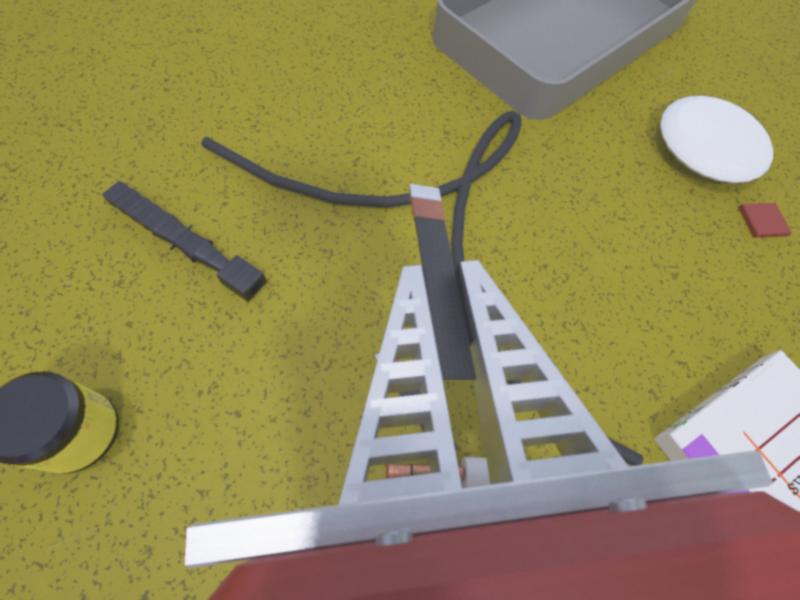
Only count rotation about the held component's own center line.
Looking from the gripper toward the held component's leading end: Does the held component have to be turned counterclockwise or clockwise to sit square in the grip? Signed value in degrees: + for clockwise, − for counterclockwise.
-18
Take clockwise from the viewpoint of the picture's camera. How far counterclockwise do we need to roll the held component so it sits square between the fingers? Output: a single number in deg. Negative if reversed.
18
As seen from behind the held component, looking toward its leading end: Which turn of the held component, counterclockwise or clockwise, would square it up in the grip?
counterclockwise
